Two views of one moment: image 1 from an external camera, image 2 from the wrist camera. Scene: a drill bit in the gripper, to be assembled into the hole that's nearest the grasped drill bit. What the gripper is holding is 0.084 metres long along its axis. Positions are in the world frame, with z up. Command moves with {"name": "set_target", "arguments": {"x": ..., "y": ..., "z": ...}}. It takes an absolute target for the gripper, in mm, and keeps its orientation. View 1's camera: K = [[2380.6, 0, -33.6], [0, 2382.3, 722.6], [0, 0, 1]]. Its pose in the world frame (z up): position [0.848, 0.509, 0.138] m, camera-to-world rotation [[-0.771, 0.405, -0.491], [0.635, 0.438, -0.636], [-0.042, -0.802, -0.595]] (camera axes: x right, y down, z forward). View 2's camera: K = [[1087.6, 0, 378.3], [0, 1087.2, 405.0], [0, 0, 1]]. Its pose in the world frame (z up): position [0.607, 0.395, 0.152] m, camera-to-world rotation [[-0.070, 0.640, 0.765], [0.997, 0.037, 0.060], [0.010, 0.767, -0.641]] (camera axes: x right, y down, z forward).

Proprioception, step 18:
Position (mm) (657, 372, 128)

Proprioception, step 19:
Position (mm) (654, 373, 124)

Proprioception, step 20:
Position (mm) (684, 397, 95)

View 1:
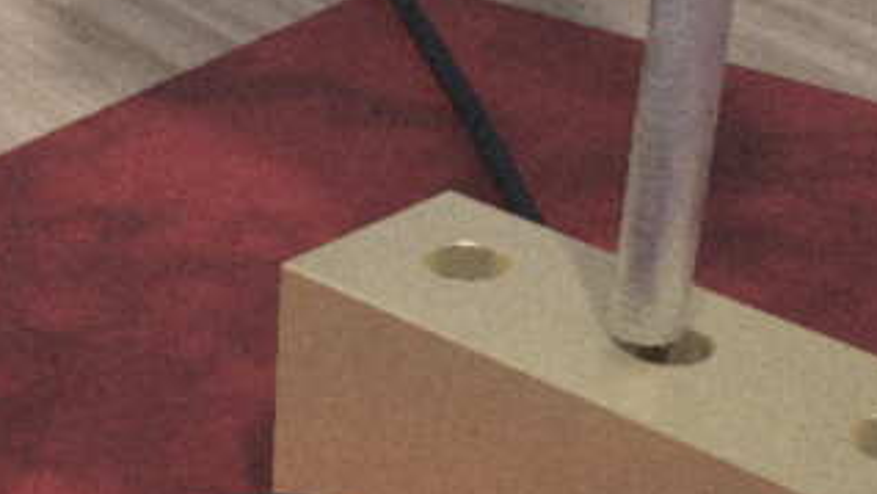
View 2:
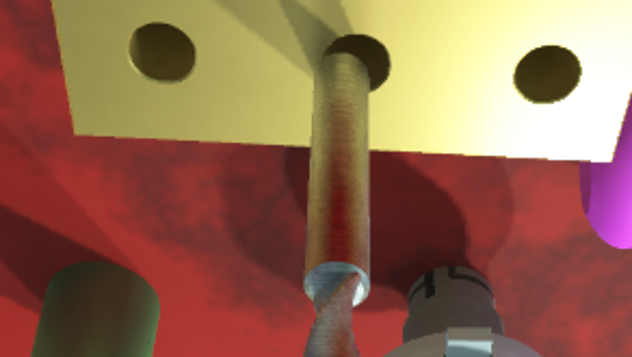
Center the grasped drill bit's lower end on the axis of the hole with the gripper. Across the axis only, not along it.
{"name": "set_target", "arguments": {"x": 683, "y": 399, "z": 95}}
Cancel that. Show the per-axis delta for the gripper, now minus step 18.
(27, 25, -33)
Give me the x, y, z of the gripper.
(684, 397, 95)
